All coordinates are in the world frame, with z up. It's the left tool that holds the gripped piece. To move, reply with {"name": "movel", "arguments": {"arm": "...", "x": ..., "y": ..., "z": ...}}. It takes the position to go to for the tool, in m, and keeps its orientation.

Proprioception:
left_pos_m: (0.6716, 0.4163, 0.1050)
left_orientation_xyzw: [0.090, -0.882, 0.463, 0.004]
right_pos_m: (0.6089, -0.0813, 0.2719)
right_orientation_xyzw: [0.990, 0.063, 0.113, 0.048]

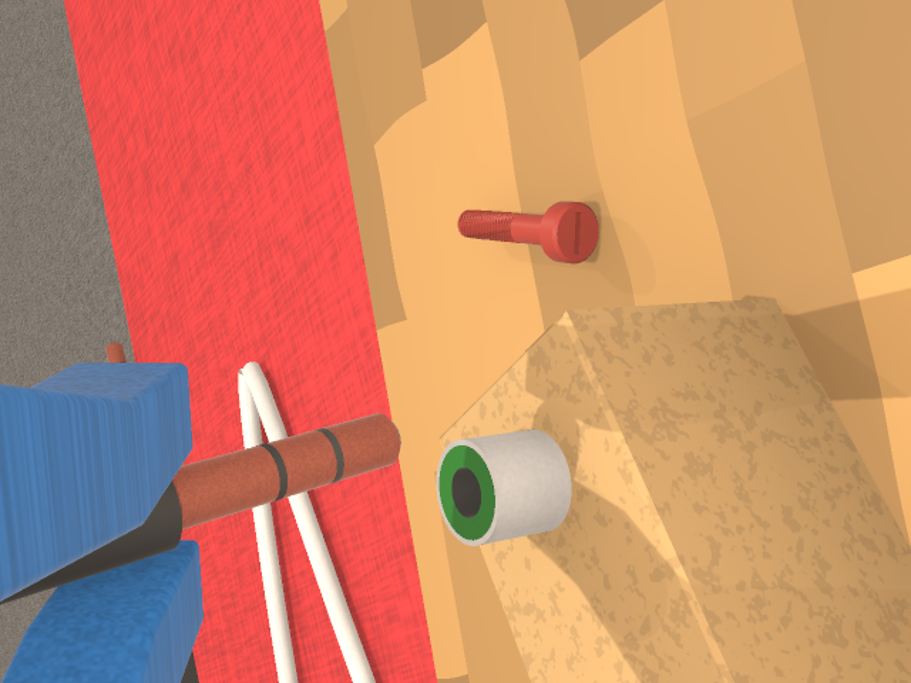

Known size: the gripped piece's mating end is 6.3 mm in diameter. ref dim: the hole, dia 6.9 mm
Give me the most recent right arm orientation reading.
[0.990, 0.063, 0.113, 0.048]
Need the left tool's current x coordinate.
0.6716 m
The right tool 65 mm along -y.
{"name": "movel", "arguments": {"arm": "right", "x": 0.6089, "y": -0.1463, "z": 0.2719}}
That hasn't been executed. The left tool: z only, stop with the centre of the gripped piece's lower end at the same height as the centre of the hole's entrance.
{"name": "movel", "arguments": {"arm": "left", "x": 0.6716, "y": 0.4163, "z": 0.0874}}
